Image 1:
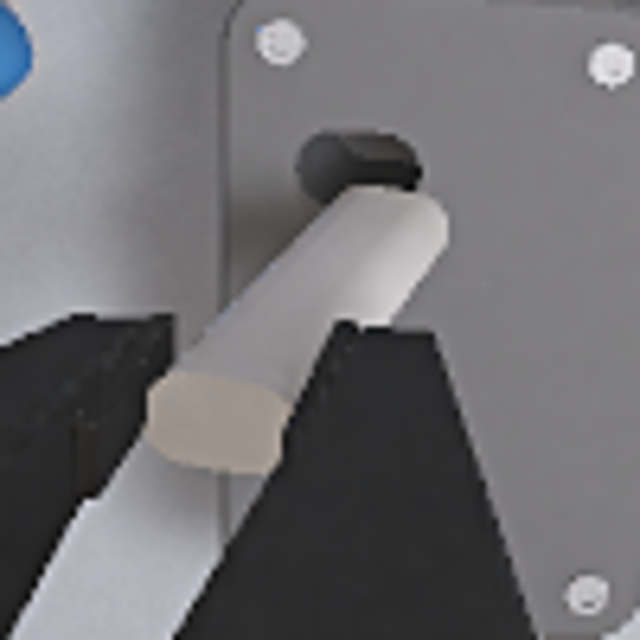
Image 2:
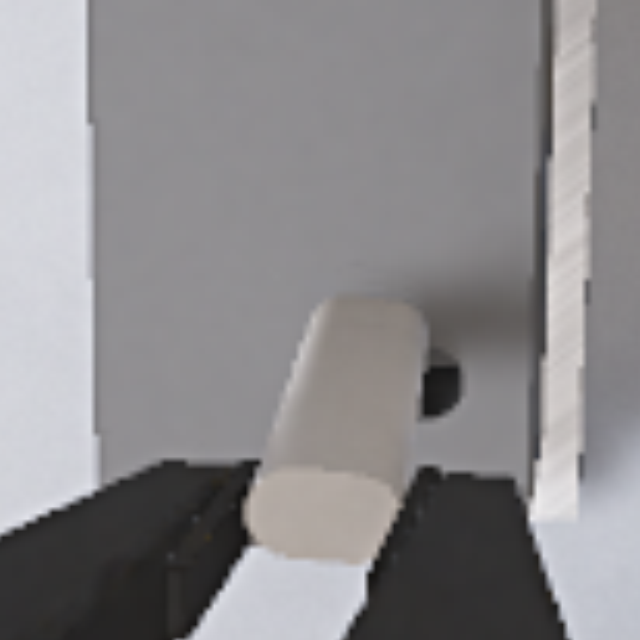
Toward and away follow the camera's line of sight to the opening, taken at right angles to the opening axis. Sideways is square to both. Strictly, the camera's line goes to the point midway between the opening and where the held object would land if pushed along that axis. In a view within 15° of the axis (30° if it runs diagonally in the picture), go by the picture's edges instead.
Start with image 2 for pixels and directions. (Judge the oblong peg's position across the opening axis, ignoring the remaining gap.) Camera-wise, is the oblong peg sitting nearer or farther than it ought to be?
nearer
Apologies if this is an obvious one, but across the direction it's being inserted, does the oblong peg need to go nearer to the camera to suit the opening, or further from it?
further
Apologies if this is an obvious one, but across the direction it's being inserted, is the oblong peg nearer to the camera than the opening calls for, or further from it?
nearer
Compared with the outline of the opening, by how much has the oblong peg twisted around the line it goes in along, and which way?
Clockwise, 6°.
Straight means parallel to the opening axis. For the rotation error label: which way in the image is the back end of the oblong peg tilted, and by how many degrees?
Right, 3°
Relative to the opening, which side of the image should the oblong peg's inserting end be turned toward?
Right
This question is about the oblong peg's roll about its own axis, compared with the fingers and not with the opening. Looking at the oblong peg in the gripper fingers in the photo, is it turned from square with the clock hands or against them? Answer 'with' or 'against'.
with
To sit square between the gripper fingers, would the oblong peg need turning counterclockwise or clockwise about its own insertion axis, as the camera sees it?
Counterclockwise
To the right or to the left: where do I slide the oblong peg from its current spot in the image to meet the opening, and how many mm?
To the right, 4 mm
